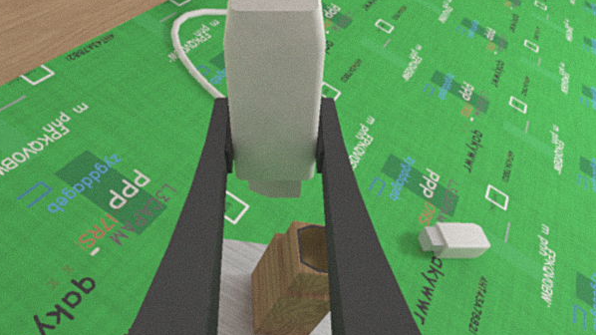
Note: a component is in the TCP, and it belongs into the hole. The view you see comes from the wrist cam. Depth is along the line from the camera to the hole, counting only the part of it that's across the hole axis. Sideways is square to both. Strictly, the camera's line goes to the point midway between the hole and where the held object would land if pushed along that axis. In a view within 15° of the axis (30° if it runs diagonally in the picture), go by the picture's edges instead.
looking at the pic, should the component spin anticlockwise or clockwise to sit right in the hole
anticlockwise

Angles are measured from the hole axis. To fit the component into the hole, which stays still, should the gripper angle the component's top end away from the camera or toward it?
Angle the top end 11.7 degrees away from the camera.

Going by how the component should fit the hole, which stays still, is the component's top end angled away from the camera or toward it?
The top end is angled 11.7 degrees toward the camera.

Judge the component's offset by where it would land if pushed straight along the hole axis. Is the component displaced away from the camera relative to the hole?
No

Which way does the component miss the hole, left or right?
left

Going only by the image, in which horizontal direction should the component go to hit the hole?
Rightward

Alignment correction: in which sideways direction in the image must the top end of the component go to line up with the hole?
Right
